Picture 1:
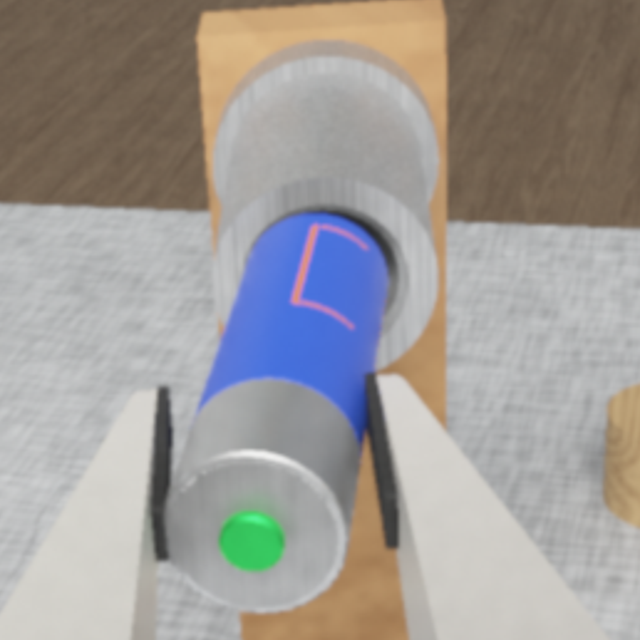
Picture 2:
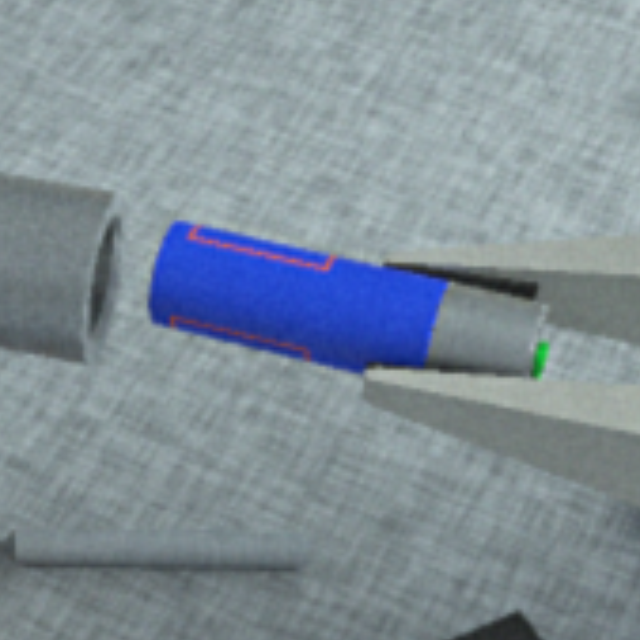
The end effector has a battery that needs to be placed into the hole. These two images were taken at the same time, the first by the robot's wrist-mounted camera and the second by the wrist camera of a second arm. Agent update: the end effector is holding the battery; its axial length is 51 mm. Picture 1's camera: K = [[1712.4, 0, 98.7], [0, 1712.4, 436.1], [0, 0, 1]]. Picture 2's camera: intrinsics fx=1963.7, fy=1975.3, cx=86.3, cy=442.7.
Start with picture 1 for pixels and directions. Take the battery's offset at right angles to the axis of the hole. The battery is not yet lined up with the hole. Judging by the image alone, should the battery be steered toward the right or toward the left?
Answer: Toward the right
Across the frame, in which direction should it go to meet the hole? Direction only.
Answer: right
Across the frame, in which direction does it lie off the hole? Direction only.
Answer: left
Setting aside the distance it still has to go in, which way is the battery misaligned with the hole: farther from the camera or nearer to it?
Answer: Nearer
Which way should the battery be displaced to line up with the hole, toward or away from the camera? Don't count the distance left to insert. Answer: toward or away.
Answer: away
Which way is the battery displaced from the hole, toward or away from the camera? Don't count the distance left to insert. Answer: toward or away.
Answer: toward
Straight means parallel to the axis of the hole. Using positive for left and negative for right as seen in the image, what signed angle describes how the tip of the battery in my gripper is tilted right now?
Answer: -5.2°
